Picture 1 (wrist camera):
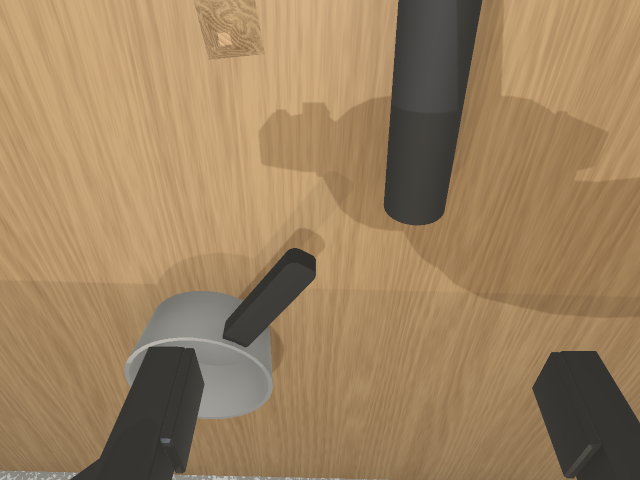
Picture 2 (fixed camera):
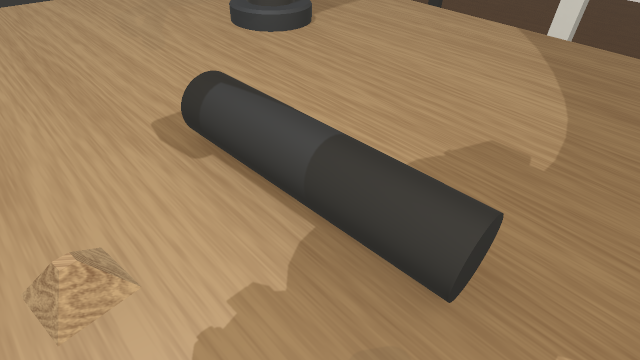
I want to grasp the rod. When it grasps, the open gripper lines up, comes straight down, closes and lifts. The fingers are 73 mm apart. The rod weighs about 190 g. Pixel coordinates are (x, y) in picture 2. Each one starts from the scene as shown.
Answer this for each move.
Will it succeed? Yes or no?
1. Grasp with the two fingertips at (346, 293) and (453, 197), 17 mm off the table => Yes
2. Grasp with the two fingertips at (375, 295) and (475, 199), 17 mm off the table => Yes
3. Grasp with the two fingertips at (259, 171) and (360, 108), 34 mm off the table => No
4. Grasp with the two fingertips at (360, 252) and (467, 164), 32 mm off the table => No
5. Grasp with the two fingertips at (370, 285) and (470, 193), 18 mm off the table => Yes
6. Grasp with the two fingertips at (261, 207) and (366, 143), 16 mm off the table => Yes
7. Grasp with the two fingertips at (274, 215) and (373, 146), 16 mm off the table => Yes
